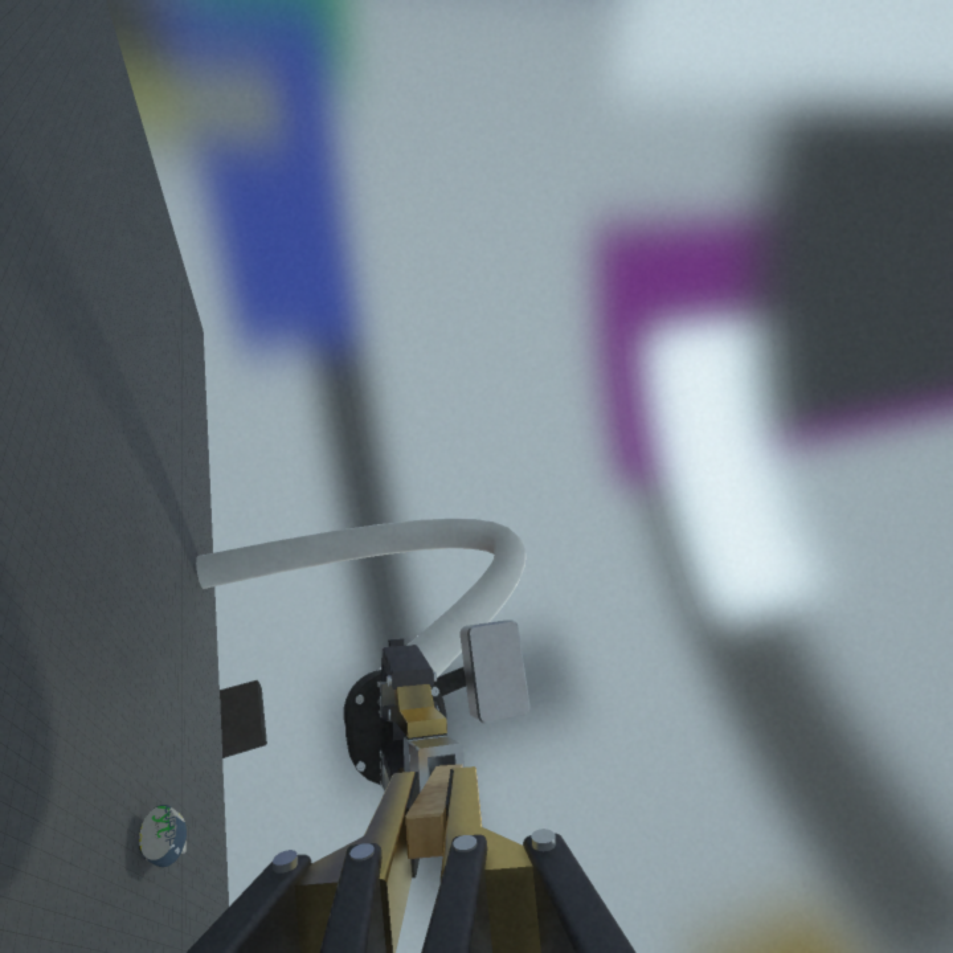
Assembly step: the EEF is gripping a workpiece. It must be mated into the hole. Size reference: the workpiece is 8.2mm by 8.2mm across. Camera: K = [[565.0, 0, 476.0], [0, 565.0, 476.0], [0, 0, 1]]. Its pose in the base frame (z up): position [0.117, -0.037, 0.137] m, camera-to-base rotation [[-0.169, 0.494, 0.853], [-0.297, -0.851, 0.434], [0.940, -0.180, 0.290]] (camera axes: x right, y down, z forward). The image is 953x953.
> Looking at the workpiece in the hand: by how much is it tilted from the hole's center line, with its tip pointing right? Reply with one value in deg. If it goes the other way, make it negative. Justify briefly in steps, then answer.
Tip at [450, 779]
50 mm back along its center line: [429, 826]
If it were straight, that would be at [495, 816]
The difference has a component of 63.3 px left
At about 4.23 px/mm, that's 63.3 / 4.23 = 15.0 mm
Its rear end leans asin(15.0 / 50) = 17° that way, so its tip points right
So: 17
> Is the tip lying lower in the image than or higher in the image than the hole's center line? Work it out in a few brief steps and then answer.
Tip at [450, 779], hole at [442, 771]
Gap along the axis ≈ 27.9 mm
Pushed straight in, it lands at [434, 765]
Its miss has a component of 5.6 px up in the image
Scale that way ≈ 3.11 px/mm
Offset = 5.6 / 3.11 = 1.8 mm
So: higher
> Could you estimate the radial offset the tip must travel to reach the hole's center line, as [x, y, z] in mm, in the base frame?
[0.6, -2.5, 2.4]
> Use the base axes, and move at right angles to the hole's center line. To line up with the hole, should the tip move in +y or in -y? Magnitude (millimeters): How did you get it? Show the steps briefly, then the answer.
Move right ≈ 3.0 mm, along [0.08, -0.25, 0.96]
Move down in the image ≈ 1.8 mm, along [0.19, -0.95, -0.26]
y: 3.0 × -0.25 + 1.8 × -0.95 = -2.5 mm
So: -y, 2.5 mm
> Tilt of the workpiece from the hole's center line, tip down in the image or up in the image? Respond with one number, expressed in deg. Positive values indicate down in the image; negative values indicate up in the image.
-2
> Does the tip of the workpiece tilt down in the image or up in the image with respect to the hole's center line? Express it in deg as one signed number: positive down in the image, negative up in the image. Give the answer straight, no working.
-2
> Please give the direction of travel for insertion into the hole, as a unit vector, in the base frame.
[0.98, 0.20, -0.03]
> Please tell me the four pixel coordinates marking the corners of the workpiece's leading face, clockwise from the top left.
[438, 767], [460, 765], [462, 791], [439, 793]
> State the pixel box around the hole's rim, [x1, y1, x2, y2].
[428, 755, 456, 787]
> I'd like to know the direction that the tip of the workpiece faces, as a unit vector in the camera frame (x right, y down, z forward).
[0.05, 0.30, 0.95]
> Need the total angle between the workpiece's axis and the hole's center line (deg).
18°
